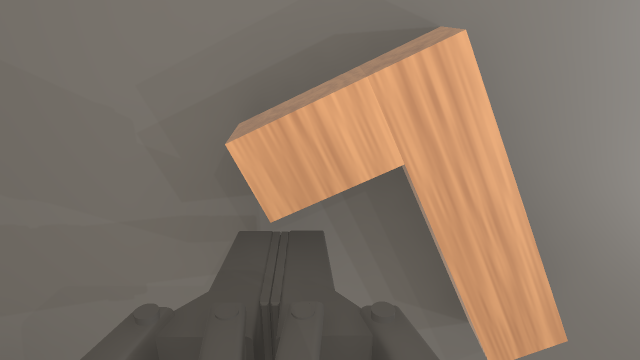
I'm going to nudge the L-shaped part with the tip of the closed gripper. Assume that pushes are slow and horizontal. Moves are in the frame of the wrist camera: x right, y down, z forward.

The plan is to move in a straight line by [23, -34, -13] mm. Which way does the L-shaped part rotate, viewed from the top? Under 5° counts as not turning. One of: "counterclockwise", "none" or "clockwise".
clockwise
